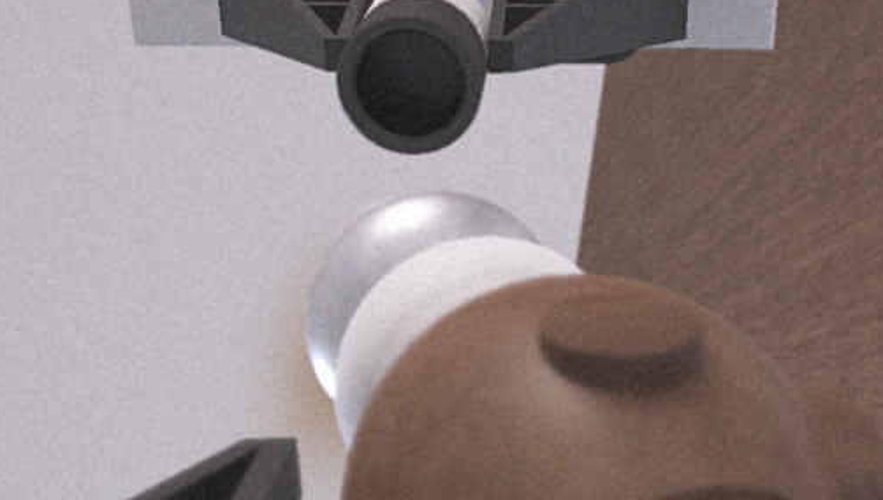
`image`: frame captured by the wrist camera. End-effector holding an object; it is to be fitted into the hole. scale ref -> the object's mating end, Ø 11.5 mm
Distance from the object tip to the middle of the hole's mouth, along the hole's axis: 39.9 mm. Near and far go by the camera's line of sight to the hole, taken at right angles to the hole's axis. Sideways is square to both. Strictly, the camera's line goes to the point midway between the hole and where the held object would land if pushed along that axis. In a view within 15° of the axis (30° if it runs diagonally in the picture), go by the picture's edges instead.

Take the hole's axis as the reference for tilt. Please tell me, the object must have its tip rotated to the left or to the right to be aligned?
To the right.
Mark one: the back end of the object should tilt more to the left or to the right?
left
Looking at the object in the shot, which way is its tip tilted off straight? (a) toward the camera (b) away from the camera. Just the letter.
b
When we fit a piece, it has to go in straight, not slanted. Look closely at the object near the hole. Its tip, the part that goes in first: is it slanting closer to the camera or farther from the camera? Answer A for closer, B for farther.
B
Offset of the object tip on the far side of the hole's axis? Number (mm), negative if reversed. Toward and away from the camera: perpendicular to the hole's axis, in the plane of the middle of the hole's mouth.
3
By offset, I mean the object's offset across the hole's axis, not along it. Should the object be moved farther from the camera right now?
No
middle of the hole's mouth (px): [409, 86]
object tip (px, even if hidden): [391, 258]
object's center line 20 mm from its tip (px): [450, 337]
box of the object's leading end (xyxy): [330, 199, 450, 316]
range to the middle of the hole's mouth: 15.1 cm
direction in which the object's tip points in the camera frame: [-0.37, -0.33, 0.87]
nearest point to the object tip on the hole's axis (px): [357, 210]
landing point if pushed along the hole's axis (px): [433, 124]
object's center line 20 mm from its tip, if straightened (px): [358, 364]
